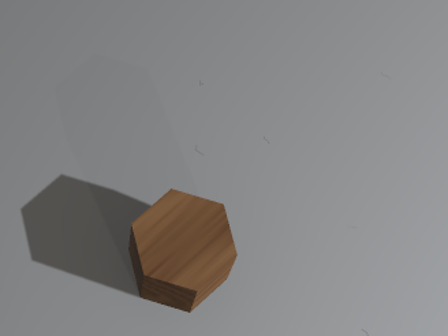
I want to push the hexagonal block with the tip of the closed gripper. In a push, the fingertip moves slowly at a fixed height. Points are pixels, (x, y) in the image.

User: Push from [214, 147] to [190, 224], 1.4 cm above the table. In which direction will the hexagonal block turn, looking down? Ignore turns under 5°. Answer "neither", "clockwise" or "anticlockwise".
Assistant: neither
